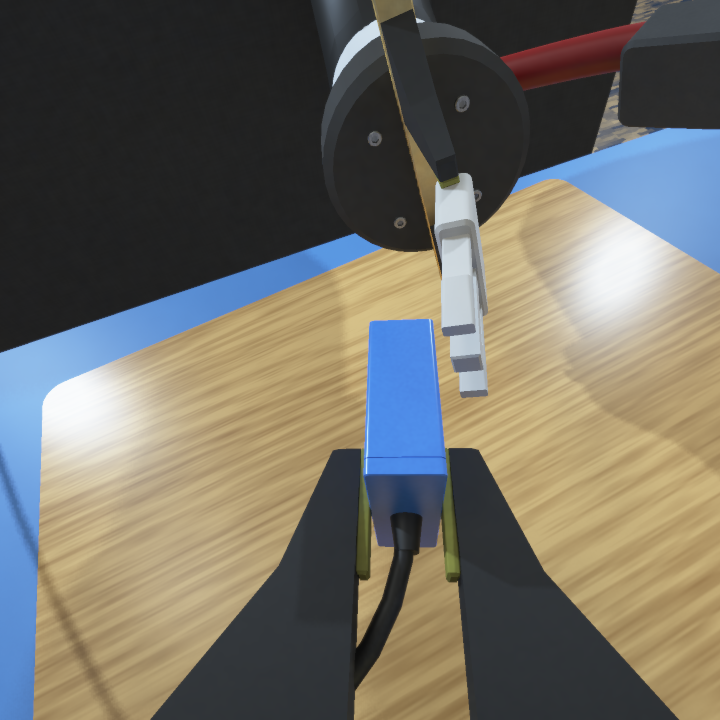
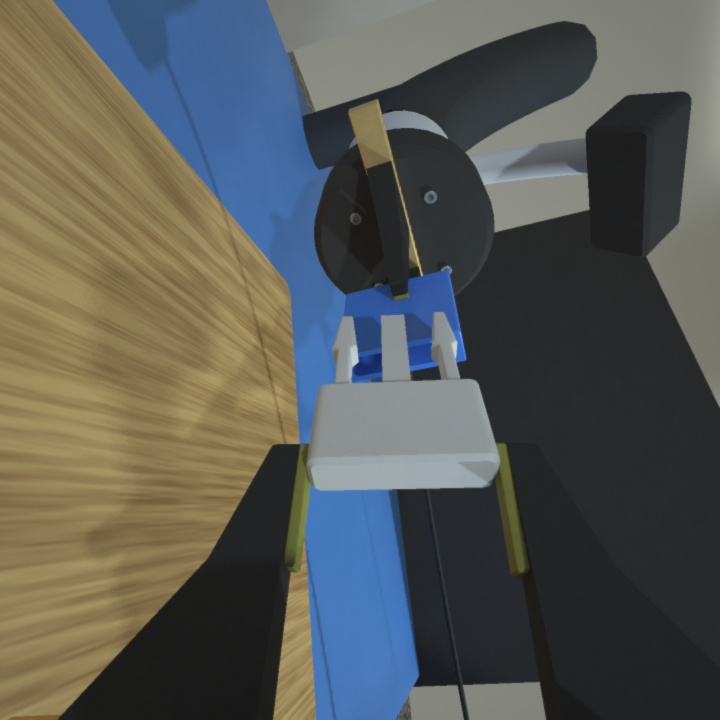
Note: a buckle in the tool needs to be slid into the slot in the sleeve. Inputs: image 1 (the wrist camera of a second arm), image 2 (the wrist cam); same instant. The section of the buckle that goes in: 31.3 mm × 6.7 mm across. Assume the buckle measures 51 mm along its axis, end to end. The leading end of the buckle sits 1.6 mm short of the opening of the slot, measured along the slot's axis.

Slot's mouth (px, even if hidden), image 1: (402,375)
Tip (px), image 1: (467,365)
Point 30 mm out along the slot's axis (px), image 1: (400,288)
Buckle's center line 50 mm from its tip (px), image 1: (461,228)
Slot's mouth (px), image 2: (401,358)
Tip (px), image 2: (392,324)
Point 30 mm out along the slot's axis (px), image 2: (404,439)
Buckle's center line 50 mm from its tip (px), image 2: (401,472)
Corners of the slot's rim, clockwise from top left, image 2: (347,359), (453,338), (457,357), (355,377)
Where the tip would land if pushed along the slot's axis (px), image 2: (392,320)
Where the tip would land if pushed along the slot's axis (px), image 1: (467,370)
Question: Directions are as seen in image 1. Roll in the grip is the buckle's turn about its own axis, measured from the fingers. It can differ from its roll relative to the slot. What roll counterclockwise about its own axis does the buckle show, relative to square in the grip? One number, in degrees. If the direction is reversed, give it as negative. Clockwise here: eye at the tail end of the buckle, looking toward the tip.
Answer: 0
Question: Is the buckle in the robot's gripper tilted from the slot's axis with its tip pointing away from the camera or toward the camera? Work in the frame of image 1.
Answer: Away
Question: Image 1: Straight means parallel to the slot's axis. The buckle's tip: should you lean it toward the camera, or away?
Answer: toward
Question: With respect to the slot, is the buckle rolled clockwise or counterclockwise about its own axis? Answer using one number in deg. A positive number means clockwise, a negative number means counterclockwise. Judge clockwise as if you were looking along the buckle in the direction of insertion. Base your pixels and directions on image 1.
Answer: 14
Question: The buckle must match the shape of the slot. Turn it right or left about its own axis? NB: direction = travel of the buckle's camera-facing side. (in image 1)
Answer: Right
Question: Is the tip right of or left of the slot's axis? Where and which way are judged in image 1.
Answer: Right
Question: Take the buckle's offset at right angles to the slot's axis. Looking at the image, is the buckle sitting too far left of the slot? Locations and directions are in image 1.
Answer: No
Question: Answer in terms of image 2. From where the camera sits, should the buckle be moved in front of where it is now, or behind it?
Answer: behind
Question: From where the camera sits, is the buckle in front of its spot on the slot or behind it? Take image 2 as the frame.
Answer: in front
